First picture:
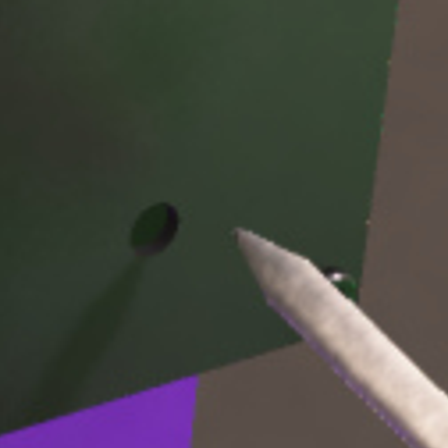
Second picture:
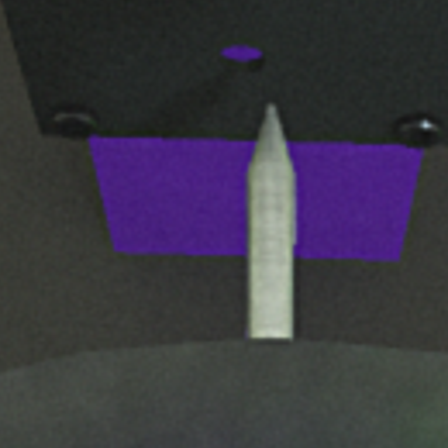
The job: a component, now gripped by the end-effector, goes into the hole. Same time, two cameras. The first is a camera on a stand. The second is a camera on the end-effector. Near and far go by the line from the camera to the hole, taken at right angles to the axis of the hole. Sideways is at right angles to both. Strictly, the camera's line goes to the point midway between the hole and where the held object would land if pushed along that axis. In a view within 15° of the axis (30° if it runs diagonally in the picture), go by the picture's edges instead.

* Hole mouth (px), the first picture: x=154, y=230
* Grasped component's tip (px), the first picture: x=237, y=231
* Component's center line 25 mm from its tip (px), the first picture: x=399, y=392
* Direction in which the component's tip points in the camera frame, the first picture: [-0.61, -0.56, 0.56]
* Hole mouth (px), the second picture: x=241, y=60
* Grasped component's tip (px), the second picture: x=271, y=105
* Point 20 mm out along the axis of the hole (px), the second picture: x=234, y=210
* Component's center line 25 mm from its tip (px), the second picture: x=269, y=316
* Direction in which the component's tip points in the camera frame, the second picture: [0.01, -1.00, 0.10]
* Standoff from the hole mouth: 7.8 mm
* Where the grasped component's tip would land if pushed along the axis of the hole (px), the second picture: x=273, y=47
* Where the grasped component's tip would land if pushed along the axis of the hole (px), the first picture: x=189, y=196

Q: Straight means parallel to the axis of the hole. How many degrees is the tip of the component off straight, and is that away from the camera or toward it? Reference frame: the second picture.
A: 11°, toward the camera

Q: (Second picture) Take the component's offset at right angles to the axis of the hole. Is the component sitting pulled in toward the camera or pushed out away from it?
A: Pulled in toward the camera, 2.9 mm.

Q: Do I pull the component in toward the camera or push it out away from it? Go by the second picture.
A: Push it out away from the camera, 2.9 mm.

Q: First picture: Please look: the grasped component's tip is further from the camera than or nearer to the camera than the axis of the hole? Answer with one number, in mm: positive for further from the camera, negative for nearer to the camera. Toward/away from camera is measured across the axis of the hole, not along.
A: 1.1

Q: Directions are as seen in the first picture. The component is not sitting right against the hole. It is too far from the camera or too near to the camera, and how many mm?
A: Too far from the camera, by 1.1 mm.

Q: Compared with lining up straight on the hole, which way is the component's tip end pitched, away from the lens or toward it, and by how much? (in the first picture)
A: Toward the lens, 8°

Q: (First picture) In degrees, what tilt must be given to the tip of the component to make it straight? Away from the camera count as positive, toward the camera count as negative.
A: +8°

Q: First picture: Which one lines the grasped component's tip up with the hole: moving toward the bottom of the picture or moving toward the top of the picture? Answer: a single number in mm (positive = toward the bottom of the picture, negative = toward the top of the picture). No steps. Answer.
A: 4.6

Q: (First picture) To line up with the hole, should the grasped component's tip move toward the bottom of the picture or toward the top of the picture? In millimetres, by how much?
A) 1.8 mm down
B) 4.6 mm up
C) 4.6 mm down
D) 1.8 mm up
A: C
